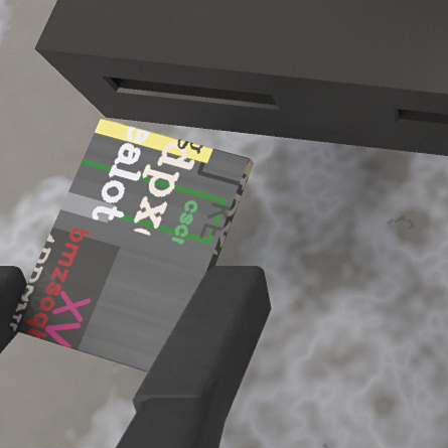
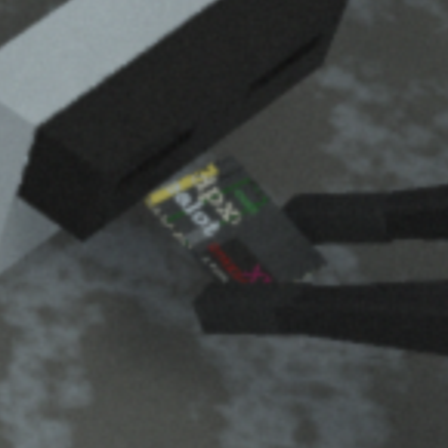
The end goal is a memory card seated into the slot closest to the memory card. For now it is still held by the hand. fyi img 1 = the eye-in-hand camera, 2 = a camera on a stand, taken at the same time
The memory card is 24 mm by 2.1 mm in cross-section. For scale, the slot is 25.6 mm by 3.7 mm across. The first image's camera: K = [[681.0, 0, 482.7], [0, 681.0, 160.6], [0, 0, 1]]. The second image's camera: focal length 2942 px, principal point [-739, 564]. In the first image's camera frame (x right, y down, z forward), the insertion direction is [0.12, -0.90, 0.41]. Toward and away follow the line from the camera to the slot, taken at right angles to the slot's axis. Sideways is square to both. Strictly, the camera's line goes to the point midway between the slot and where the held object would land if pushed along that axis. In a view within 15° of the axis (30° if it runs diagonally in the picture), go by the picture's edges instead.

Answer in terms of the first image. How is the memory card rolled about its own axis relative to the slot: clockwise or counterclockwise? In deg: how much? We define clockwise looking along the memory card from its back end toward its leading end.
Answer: 1 degree counterclockwise
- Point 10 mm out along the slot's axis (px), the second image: [193, 184]
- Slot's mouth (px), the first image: [192, 93]
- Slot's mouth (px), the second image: [156, 158]
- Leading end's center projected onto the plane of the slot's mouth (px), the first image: [193, 92]
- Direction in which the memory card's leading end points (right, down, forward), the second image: [-0.52, -0.77, 0.36]
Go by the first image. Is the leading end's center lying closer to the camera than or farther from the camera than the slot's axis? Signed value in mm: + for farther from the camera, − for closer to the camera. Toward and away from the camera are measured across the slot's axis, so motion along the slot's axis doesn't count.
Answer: -0.4
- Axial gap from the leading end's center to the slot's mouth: 8.2 mm
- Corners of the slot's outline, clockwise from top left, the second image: [120, 180], [195, 125], [191, 137], [116, 192]
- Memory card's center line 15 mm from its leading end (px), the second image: [233, 228]
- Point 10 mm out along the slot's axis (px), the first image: [172, 151]
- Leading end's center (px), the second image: [188, 177]
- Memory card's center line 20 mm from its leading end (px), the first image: [124, 269]
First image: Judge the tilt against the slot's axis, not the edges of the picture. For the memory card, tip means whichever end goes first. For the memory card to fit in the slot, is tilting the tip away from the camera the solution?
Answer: Yes
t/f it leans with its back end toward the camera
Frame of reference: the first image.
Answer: false
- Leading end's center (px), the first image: [177, 139]
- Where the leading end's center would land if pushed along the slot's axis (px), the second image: [157, 157]
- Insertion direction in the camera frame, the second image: [-0.66, -0.61, 0.45]
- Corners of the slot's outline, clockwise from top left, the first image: [106, 78], [269, 96], [276, 108], [117, 90]
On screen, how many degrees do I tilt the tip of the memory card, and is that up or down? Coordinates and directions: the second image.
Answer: 13°, down
